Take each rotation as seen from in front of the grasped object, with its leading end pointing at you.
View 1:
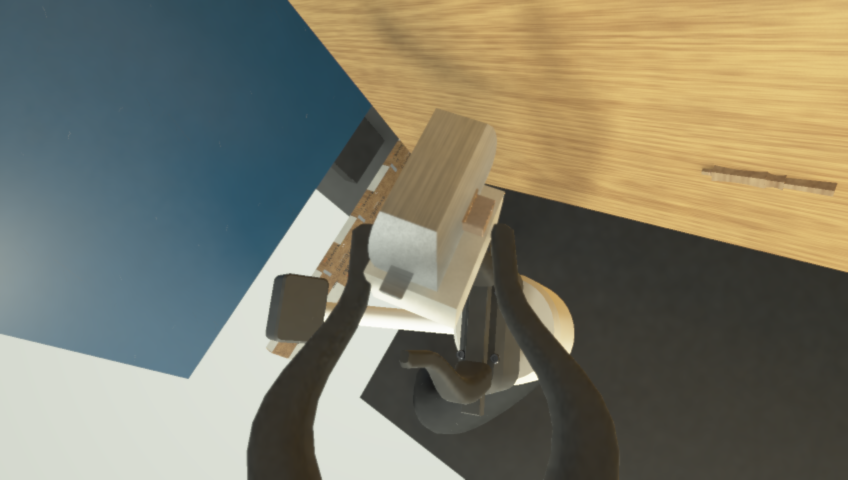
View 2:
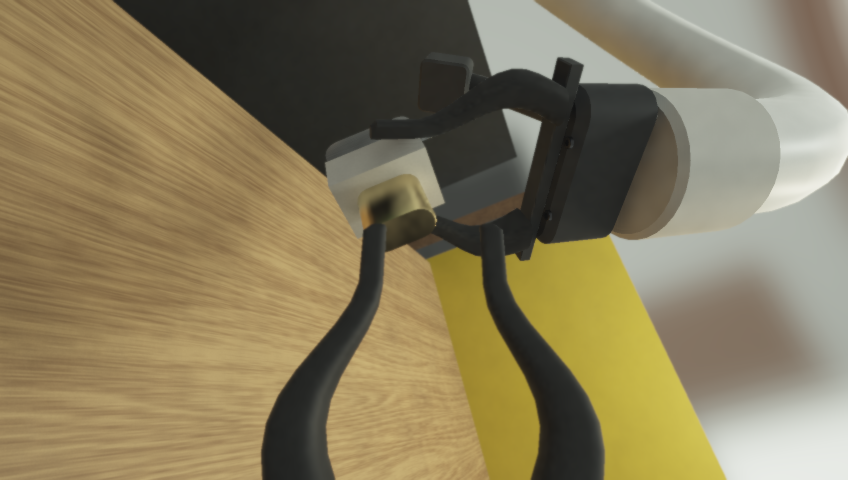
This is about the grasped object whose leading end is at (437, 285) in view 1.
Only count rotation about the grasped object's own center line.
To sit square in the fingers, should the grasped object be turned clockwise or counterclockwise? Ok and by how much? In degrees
clockwise, 23°

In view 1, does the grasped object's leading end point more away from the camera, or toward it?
away

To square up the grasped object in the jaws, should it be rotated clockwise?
yes
